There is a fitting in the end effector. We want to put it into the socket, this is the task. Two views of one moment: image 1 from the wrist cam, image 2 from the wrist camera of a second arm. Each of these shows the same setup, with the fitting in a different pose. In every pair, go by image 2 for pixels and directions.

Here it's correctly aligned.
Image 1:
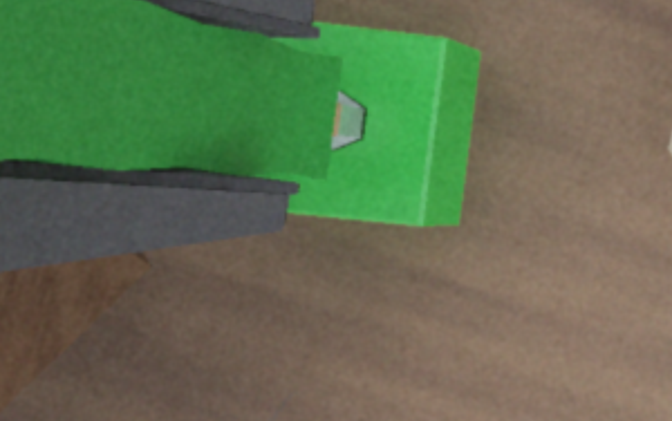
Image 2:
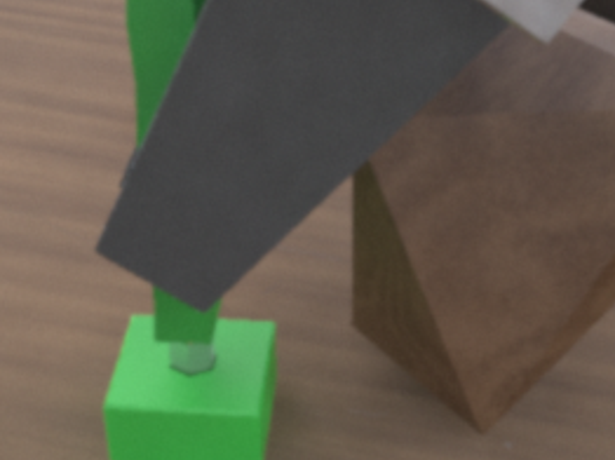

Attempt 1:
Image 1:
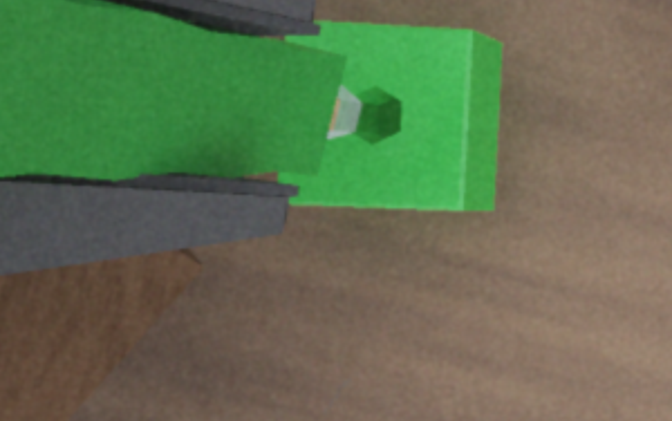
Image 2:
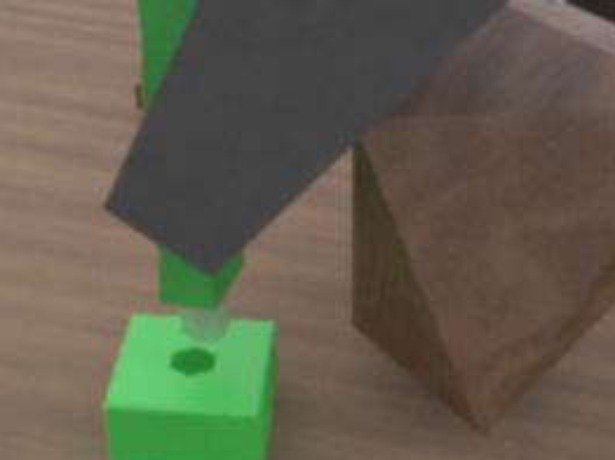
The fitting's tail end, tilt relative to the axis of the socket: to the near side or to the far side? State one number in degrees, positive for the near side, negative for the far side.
-2.4
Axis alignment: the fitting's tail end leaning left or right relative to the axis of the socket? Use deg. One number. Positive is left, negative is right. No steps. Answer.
0.0
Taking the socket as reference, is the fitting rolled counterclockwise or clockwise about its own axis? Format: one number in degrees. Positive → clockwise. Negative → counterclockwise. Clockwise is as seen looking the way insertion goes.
+11.2
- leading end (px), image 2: [205, 330]
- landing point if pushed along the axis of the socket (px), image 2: [207, 361]
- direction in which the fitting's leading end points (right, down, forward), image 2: [-0.01, 0.77, 0.63]

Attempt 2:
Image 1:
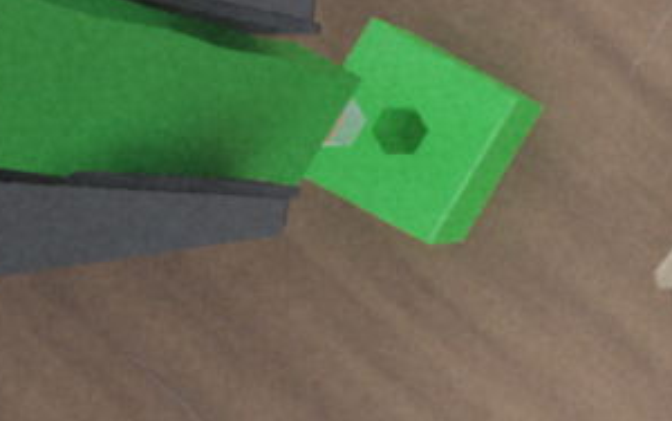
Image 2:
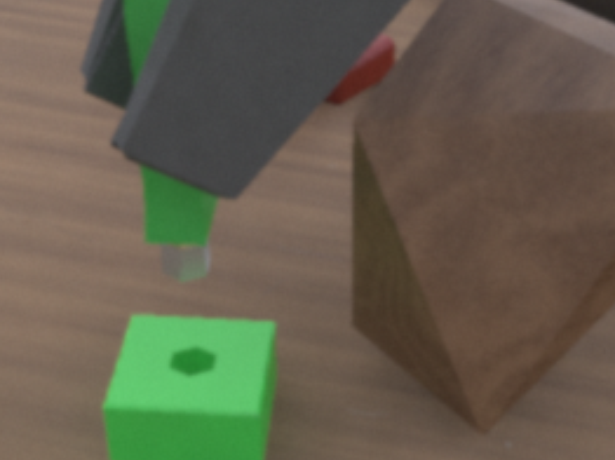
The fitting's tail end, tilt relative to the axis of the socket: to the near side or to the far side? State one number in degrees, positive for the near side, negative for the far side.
-0.1
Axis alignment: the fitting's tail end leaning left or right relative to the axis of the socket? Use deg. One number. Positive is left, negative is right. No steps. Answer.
0.0
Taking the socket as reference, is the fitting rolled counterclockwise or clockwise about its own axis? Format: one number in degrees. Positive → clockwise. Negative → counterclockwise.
0.0
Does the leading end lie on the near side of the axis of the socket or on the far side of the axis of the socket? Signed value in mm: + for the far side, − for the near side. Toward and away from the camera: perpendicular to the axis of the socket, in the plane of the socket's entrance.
+0.1
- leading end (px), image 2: [186, 268]
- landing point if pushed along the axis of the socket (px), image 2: [192, 361]
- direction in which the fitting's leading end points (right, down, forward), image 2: [-0.01, 0.75, 0.66]

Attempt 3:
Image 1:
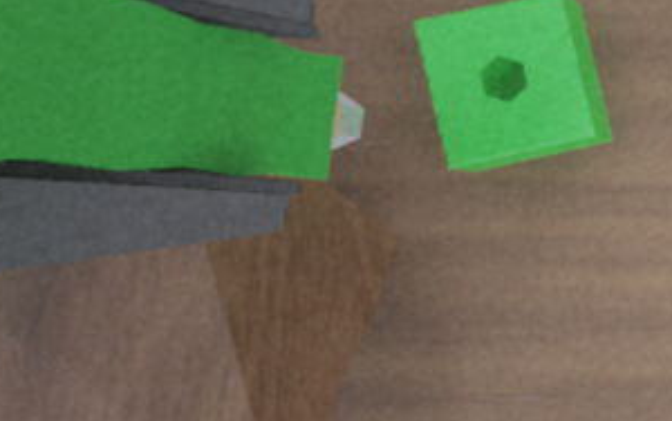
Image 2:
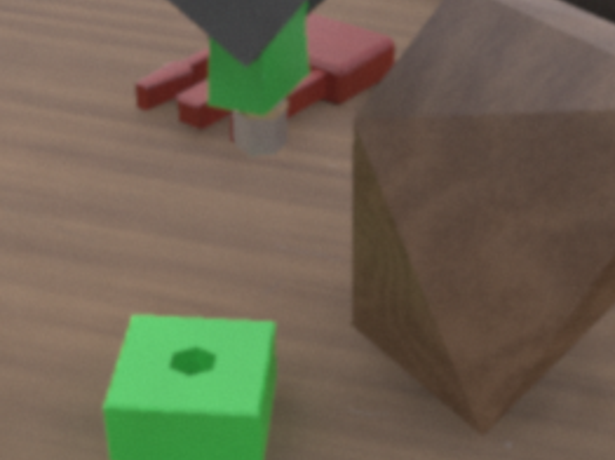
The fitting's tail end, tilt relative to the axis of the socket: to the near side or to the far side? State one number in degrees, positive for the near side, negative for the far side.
0.0
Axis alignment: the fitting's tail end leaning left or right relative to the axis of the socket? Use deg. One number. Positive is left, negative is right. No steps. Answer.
0.0
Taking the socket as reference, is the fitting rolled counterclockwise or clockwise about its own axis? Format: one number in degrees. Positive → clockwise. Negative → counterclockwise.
+19.7
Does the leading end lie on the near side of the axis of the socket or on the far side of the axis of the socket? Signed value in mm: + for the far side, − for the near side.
+5.1
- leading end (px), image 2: [260, 145]
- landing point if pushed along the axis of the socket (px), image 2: [264, 336]
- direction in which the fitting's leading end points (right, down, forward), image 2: [-0.01, 0.75, 0.66]

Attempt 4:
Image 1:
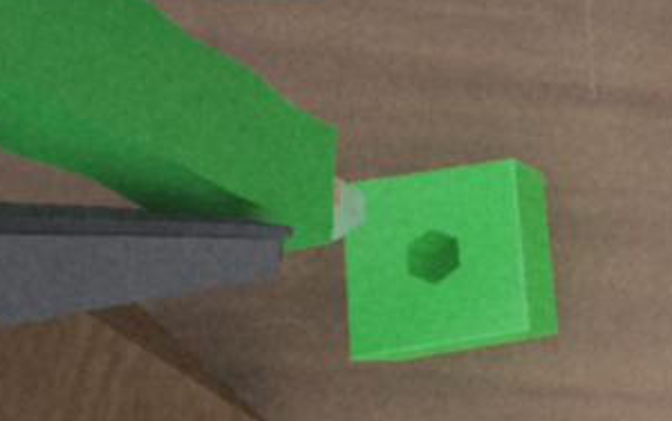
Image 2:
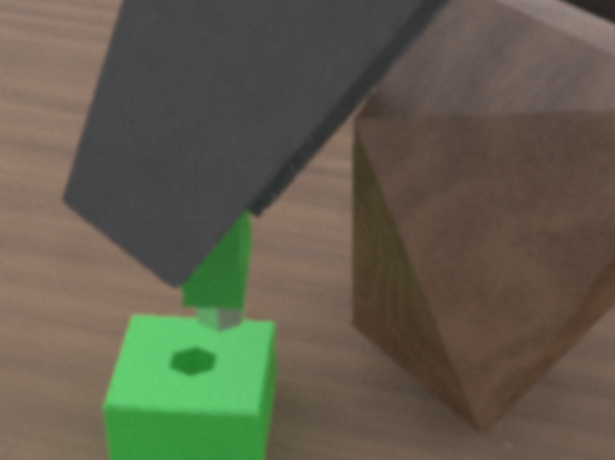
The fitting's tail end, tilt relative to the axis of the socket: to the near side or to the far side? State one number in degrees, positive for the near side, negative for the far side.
+9.8
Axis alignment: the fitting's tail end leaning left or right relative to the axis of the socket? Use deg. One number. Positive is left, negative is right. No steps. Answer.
+1.2
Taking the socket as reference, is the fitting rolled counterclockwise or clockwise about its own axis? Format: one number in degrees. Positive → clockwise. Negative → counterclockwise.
-1.2
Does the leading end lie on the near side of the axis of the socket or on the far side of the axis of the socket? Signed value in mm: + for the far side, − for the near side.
-5.0
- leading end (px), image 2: [221, 315]
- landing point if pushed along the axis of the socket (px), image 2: [224, 382]
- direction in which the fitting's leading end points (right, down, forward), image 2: [-0.01, 0.62, 0.78]

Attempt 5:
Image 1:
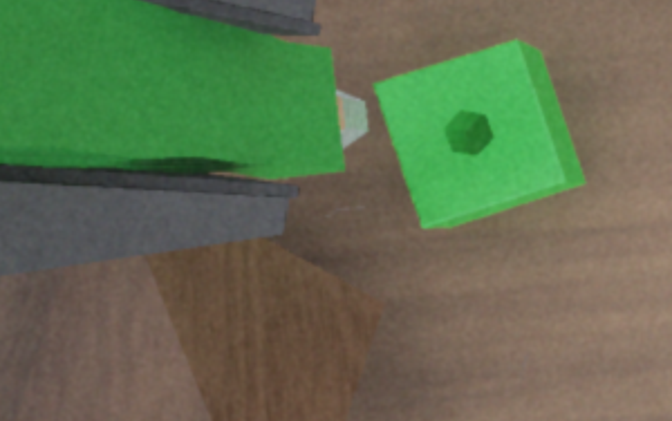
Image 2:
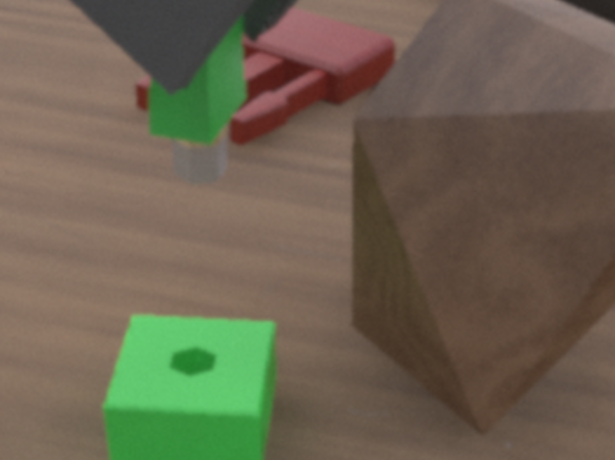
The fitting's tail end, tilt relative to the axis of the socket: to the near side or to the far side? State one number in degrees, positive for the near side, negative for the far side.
+0.6
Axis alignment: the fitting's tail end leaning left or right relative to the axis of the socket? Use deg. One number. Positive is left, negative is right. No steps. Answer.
-1.4
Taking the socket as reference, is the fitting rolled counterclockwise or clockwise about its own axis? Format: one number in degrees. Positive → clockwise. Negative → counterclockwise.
+11.7
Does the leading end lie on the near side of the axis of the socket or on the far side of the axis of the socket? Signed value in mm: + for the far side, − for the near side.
-0.5
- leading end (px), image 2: [200, 172]
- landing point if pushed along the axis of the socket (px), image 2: [210, 362]
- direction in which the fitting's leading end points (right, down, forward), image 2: [-0.04, 0.74, 0.67]
